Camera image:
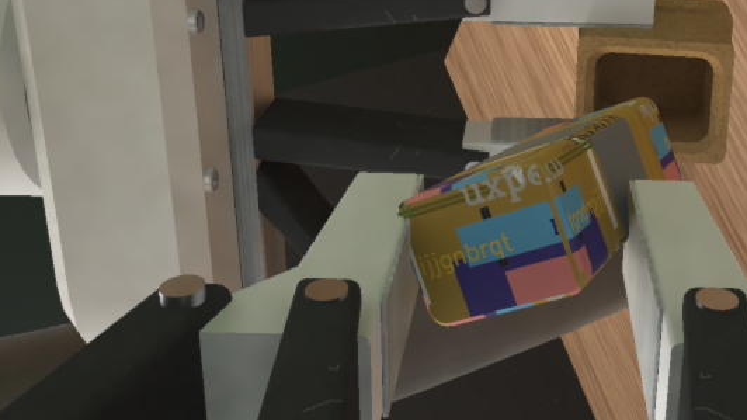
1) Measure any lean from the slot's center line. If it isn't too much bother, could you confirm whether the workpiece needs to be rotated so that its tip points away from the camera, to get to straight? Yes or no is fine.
No
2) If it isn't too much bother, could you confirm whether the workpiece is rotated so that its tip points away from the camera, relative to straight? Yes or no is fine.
Yes
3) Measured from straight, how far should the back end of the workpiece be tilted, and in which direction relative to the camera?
10°, away from the camera
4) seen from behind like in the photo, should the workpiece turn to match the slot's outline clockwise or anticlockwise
clockwise
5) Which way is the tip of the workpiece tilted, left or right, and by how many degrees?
Right, 14 degrees
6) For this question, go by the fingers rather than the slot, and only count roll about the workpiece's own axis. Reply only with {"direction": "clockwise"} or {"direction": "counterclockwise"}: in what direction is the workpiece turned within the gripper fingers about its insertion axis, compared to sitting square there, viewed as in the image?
{"direction": "counterclockwise"}
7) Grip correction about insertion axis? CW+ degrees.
+23°
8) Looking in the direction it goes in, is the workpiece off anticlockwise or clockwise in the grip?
anticlockwise
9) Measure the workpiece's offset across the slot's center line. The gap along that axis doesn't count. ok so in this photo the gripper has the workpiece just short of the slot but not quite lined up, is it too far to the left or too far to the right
too far to the left
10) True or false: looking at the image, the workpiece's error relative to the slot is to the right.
False
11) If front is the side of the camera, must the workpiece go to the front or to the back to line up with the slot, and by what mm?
To the front, 2 mm.
